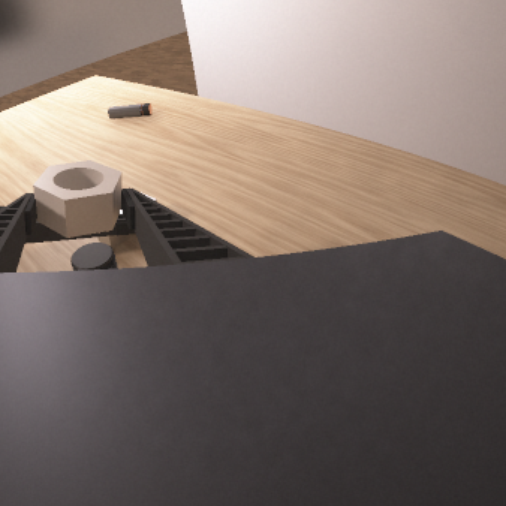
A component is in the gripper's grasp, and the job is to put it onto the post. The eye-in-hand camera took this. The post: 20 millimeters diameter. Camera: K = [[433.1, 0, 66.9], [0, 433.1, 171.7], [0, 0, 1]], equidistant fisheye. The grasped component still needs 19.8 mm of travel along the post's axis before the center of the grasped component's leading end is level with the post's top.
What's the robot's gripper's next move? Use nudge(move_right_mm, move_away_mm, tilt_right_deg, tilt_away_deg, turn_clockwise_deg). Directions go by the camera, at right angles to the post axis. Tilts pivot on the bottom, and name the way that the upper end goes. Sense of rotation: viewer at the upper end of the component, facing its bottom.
nudge(0.0, -2.9, -11, 0, 0)
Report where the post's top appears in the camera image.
(91, 254)
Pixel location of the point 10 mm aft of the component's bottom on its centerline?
(79, 193)
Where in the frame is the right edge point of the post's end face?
(111, 249)
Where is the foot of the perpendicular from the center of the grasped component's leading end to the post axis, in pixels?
(81, 218)
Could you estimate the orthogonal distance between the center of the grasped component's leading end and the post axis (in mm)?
3
